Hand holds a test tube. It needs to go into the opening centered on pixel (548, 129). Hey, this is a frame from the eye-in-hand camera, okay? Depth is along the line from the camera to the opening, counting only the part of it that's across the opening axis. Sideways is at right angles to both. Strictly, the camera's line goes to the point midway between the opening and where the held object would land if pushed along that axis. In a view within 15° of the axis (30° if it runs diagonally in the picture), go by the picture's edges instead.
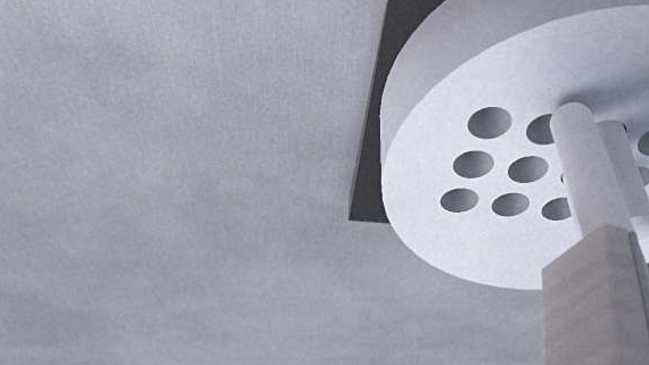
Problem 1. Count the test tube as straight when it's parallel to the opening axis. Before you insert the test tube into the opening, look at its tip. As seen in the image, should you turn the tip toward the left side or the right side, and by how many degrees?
The right side, 1.9 degrees

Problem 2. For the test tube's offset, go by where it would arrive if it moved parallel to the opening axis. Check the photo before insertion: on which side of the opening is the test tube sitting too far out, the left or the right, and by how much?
The right, 4.6 mm

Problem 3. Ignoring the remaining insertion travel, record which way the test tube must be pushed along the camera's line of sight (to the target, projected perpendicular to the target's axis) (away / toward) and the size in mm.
Away, 4.6 mm

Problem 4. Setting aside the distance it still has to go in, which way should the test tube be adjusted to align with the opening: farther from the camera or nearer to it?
Farther

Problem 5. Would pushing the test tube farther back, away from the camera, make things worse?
No
